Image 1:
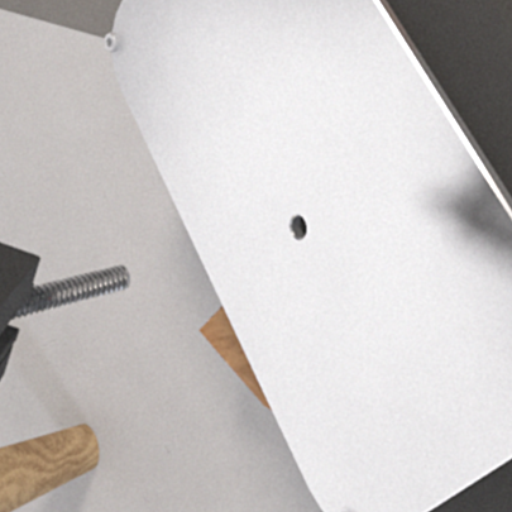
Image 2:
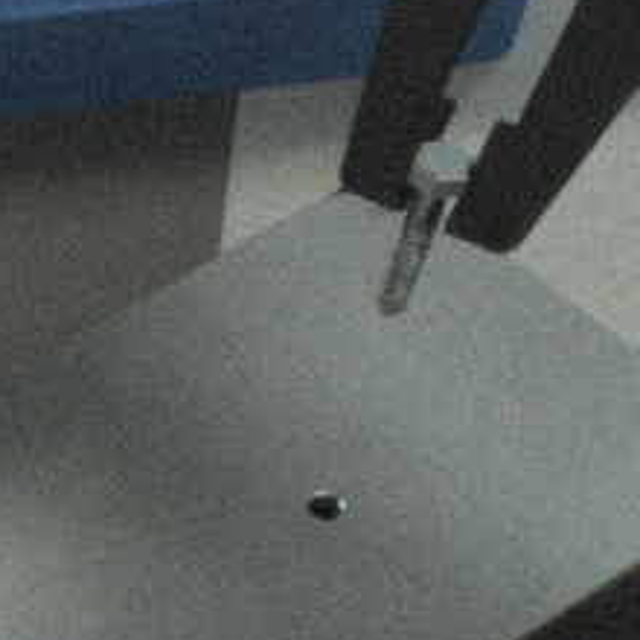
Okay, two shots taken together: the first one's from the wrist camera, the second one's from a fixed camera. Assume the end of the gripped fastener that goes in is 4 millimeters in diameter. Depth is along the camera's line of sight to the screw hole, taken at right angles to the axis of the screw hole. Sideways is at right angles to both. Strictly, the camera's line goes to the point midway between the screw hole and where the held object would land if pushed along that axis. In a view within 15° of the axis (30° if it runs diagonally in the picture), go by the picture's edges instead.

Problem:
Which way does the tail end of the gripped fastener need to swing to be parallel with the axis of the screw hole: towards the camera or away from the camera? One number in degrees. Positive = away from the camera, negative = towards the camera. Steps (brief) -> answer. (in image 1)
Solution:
Tip at (124, 277)
10 mm back along its center line: (57, 293)
If it were straight, that would be at (59, 292)
The difference has a component of 2.7 px away from the camera
At about 3.5 px/mm, that's 2.7 / 3.5 = 0.8 mm
Its tail end leans asin(0.8 / 10) = 5° that way, so its tip points towards the camera
Answer: -5
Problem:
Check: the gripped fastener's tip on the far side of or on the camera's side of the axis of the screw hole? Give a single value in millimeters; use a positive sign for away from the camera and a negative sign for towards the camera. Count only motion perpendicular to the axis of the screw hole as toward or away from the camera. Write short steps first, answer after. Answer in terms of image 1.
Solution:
Image 1: tip at (124, 277), screw hole at (298, 227)
Image 2: tip at (389, 306), screw hole at (324, 505)
Let g be the gap along the axis, d the offset away from image 1's camera, and s the offset downward in image 1
s ≈ 1.3 mm
In image 1 it looks 26.6 mm out along the axis: 0.76 g + 0.65 d = 26.6
In image 2 it looks 25.7 mm out along the axis: 0.69 g - 0.61 d + 0.4 s = 25.7
Solving: g = 35.7 mm, d = -0.9 mm
Answer: -0.9
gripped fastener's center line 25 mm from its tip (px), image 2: (442, 167)
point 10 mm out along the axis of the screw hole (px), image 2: (340, 454)
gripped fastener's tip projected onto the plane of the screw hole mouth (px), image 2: (331, 498)
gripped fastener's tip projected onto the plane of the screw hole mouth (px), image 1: (303, 233)
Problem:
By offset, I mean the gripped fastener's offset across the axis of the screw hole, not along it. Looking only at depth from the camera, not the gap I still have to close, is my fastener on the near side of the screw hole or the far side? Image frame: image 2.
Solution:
It's on the far side.
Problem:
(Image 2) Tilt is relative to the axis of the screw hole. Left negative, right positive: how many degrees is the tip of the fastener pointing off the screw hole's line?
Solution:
-3°
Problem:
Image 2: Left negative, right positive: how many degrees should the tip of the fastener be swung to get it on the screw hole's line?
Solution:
3°
